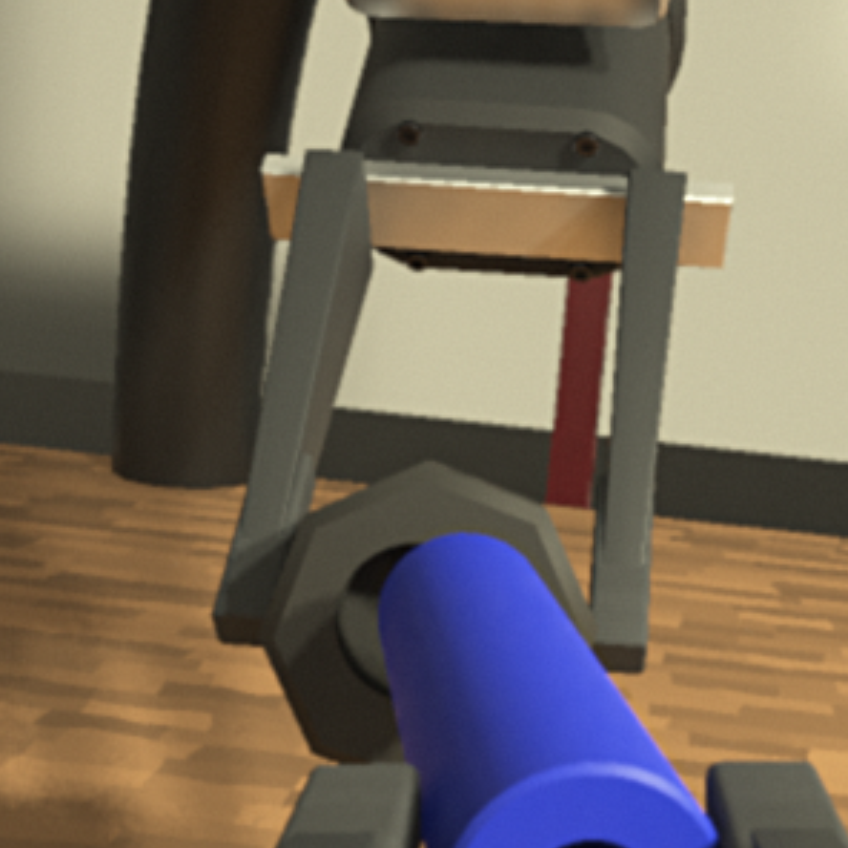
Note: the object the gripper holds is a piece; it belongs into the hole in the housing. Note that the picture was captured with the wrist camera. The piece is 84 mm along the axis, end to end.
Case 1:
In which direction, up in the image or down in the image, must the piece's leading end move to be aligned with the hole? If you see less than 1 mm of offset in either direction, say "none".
down
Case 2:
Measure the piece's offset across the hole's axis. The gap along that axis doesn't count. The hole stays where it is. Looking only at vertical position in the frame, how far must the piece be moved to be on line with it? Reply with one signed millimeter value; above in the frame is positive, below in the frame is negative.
-2.4 mm
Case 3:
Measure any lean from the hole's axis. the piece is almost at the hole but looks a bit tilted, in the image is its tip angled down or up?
its tip is angled up.
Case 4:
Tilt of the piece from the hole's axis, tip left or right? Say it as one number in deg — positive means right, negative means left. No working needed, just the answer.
-7
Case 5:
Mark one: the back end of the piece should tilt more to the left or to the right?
left
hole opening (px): [416, 623]
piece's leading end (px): [462, 616]
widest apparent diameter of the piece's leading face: 170 px
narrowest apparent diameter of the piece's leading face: 161 px
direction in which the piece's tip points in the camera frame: [-0.17, -0.23, 0.96]
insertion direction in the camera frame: [-0.05, -0.08, 1.00]
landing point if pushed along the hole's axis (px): [463, 605]
